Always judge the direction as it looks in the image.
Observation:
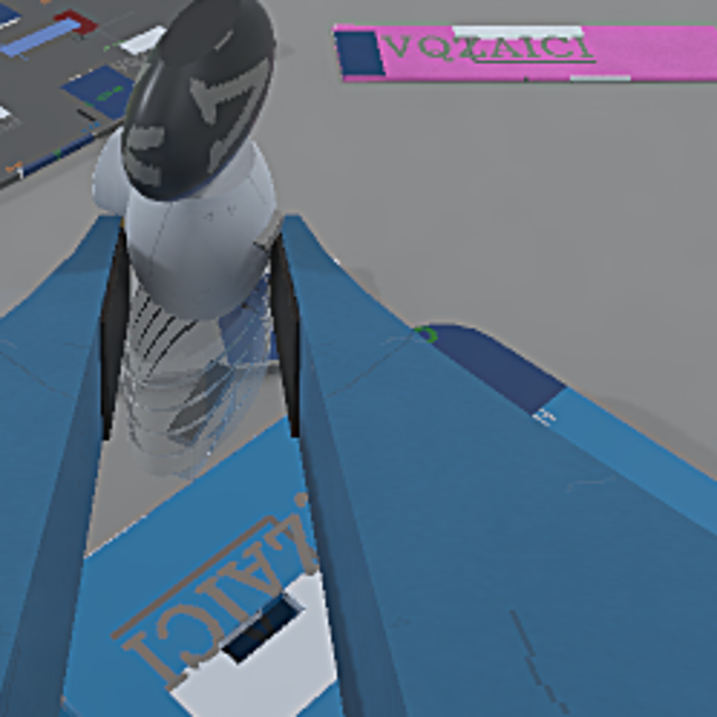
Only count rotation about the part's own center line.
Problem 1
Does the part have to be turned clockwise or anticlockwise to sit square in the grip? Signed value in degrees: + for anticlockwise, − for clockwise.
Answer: 27
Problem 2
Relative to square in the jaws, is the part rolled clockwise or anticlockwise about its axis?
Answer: Clockwise
